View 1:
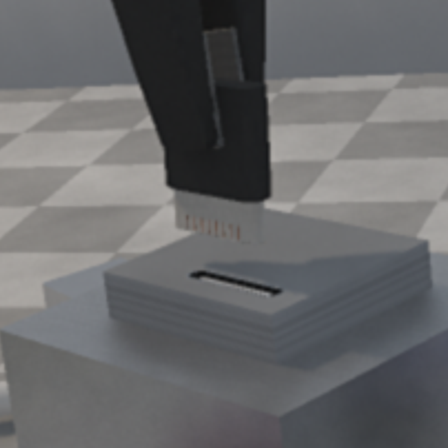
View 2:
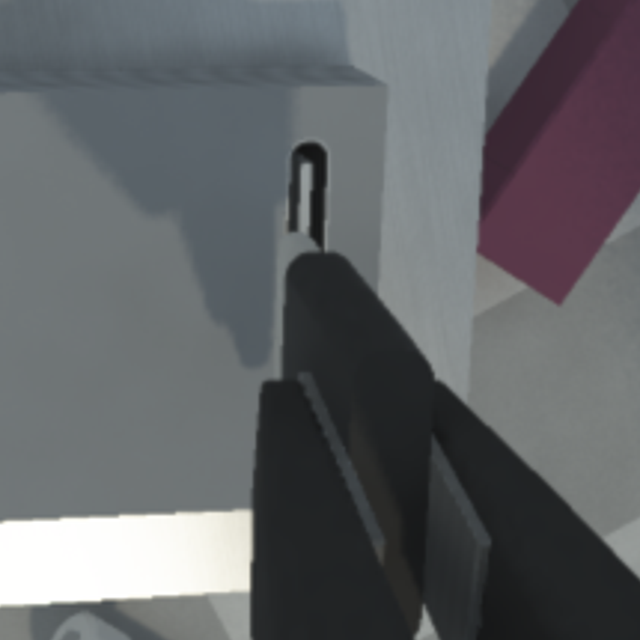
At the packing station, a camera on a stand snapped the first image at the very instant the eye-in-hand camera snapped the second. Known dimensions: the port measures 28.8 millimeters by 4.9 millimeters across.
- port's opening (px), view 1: (234, 283)
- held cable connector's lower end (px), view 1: (219, 234)
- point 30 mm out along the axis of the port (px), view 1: (219, 158)
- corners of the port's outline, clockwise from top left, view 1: (185, 276), (200, 269), (286, 290), (271, 297)
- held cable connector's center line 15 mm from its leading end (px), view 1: (216, 171)
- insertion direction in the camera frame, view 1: [0.12, 0.94, 0.33]
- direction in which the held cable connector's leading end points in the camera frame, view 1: [0.05, 0.96, 0.26]
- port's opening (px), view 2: (305, 250)
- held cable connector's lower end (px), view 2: (291, 342)
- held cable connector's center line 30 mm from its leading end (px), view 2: (367, 468)
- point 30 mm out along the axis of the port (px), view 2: (407, 349)
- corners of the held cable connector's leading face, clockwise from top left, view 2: (277, 233), (313, 233), (305, 449), (270, 449)
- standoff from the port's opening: 9 mm
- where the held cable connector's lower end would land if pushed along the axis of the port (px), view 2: (267, 313)
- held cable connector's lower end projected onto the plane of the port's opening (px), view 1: (224, 270)

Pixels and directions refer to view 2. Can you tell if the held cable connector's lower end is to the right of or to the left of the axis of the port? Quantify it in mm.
left, 5 mm

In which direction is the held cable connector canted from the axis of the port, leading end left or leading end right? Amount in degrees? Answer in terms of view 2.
right, 6°

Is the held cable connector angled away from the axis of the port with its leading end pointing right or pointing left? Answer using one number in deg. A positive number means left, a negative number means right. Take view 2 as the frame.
-6

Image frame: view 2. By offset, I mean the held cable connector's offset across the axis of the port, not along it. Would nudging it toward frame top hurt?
No

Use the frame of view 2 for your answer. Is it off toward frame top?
No

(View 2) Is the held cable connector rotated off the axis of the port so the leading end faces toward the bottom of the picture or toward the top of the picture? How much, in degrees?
0°

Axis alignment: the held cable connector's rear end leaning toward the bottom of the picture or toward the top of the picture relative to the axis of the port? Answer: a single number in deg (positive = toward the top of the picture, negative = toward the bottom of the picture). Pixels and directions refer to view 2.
0

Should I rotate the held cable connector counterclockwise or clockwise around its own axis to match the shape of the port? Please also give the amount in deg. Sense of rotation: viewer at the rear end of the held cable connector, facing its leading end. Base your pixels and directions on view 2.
0°

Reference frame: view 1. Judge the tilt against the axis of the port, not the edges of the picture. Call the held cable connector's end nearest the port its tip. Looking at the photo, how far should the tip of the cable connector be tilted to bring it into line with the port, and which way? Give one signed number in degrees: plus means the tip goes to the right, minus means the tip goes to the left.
4°
